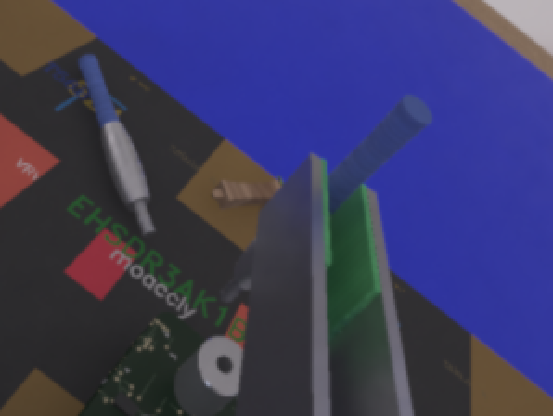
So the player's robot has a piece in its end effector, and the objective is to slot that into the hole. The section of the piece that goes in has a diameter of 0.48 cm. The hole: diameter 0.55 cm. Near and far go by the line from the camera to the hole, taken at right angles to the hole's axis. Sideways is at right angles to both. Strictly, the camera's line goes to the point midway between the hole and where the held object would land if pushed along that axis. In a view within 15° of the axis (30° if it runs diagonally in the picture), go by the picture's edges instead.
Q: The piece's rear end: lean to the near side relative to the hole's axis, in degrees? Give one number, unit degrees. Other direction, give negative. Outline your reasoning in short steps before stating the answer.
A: If it were straight, the piece would be seen about 44° from end-on
It's seen about 36° from end-on
Its rear end leans 44 - 36 = 8° to the near side, so its tip points to the far side
Answer: 8

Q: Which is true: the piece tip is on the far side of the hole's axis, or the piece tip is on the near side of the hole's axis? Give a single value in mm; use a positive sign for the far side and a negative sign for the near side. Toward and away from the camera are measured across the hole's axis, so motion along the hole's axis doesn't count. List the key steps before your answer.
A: Tip at [226, 295], hole at [224, 364]
Gap along the axis ≈ 9.8 mm
Pushed straight in, it lands at [210, 312]
Its miss has a component of 21.5 px to the far side
Scale that way ≈ 2.72 px/mm
Offset = 21.5 / 2.72 = 7.9 mm
Answer: 7.9
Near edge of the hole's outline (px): [219, 370]
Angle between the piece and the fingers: 77°
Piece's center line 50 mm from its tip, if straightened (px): [321, 195]
